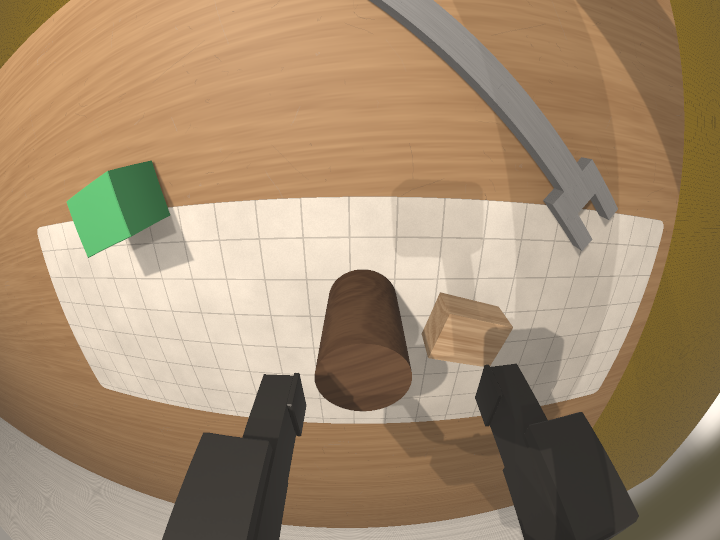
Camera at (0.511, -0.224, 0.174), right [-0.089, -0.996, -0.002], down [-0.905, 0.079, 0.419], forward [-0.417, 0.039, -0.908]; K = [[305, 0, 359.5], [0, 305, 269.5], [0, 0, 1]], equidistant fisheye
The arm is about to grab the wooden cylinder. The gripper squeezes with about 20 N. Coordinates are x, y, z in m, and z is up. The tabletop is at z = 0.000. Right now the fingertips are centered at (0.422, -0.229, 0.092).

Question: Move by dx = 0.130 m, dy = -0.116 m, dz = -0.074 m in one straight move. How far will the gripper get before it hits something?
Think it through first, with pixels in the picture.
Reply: Path of the gripper's tip: (393, 388) to (566, 72)
Height above the table: 0.092 m to 0.018 m
Nothing is in the way.
Answer: All the way
